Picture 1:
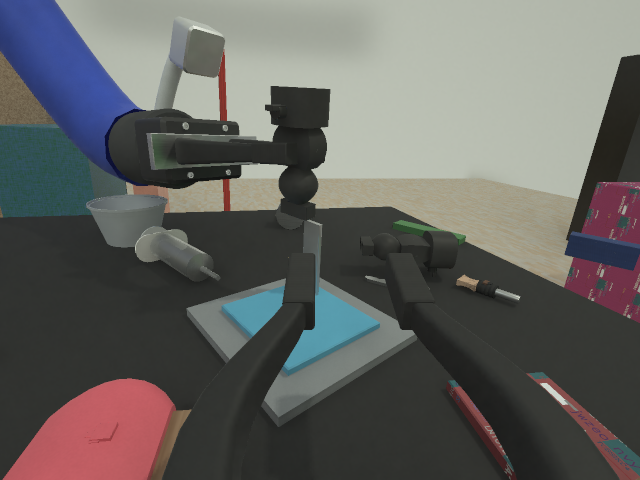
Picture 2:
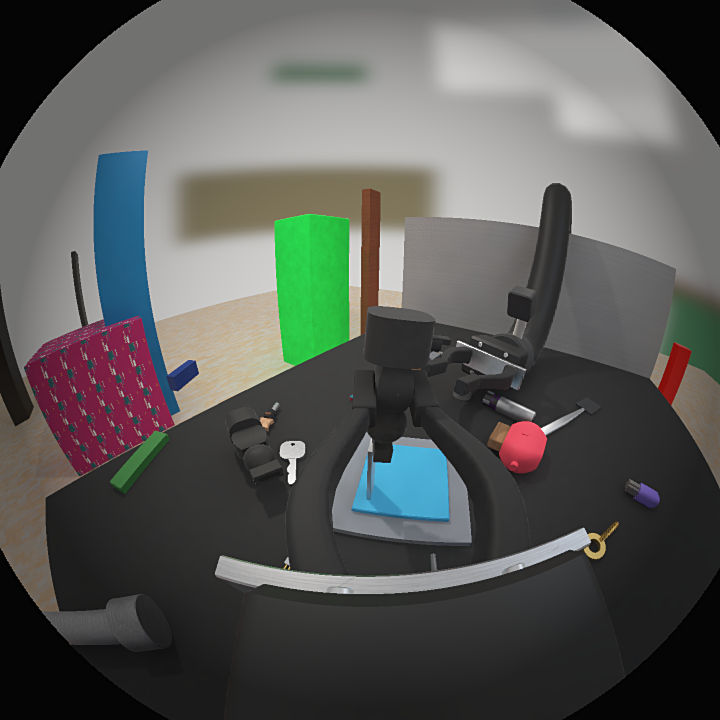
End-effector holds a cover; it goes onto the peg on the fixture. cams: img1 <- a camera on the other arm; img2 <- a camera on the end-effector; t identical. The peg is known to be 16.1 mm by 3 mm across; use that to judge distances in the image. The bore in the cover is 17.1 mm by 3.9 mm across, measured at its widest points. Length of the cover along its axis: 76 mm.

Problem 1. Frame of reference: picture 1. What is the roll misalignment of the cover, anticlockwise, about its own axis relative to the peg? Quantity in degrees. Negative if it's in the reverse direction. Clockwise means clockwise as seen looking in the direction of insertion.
+11
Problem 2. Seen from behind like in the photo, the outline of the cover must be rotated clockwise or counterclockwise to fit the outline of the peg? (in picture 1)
clockwise
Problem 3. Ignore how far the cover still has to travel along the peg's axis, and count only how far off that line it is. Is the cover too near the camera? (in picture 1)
No
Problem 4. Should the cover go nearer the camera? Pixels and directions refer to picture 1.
Yes
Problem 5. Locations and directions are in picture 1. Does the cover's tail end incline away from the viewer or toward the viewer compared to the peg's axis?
toward
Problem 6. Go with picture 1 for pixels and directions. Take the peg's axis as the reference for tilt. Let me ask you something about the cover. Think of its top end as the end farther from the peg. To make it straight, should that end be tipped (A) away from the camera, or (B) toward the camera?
A
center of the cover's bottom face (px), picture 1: (297, 214)
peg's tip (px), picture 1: (313, 222)
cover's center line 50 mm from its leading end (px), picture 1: (299, 135)
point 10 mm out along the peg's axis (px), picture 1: (313, 207)
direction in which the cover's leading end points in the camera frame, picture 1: [-0.05, 0.91, 0.41]
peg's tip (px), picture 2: (372, 442)
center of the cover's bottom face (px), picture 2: (380, 449)
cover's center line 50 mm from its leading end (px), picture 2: (393, 367)
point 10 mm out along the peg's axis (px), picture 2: (372, 429)
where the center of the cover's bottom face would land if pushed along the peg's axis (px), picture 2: (380, 453)
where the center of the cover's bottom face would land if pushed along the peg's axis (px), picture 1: (297, 220)
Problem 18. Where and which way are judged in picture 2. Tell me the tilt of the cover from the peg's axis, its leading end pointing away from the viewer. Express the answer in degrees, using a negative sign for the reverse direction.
-4
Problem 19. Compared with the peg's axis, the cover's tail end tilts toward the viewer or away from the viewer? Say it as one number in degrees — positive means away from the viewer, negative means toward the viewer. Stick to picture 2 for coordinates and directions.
+4
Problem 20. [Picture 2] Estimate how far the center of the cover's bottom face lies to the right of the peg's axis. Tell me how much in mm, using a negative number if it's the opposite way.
+5.0
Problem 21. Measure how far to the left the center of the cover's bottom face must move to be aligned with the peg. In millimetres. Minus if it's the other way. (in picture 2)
+5.0
